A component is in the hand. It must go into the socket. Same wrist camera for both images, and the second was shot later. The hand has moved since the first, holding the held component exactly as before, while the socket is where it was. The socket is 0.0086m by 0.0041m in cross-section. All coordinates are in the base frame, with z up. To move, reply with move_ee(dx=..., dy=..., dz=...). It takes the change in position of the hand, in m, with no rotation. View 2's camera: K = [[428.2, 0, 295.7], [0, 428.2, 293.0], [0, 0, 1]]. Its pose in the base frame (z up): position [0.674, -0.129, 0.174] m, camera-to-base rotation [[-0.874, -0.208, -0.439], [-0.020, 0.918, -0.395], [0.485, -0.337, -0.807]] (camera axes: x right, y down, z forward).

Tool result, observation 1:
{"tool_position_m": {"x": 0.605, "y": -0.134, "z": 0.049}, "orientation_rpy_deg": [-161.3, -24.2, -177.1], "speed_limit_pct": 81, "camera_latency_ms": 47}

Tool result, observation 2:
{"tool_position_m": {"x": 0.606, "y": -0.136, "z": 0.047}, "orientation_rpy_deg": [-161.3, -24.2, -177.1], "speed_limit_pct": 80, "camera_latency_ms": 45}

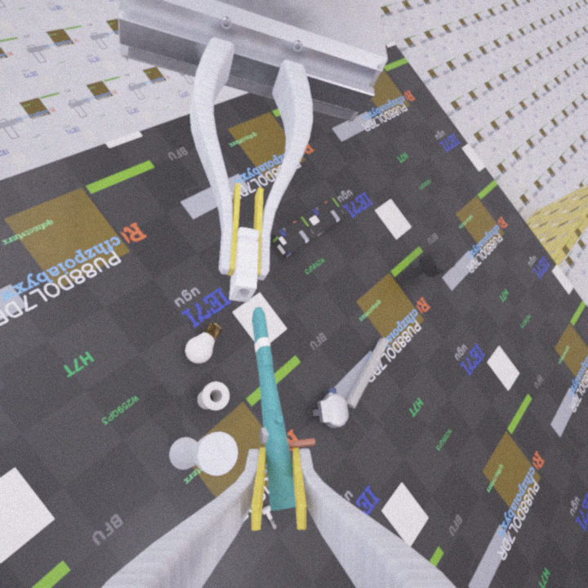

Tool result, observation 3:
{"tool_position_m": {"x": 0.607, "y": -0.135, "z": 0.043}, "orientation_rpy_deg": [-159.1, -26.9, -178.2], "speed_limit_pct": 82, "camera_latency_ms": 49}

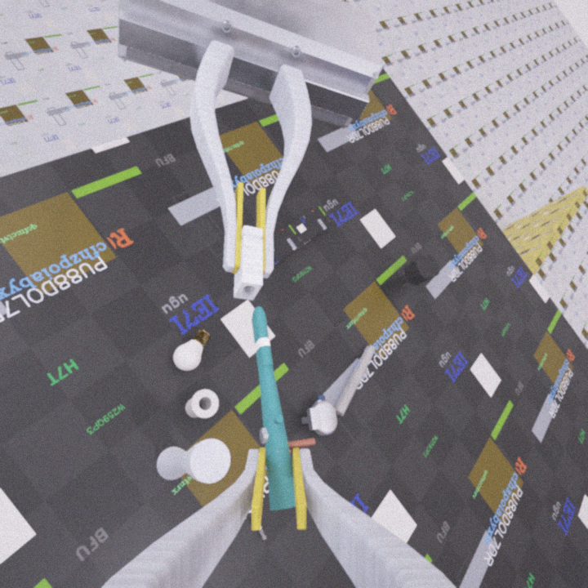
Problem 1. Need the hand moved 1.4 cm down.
move_ee(dx=0.000, dy=0.000, dz=-0.014)

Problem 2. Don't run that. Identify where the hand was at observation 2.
{"x": 0.606, "y": -0.136, "z": 0.047}
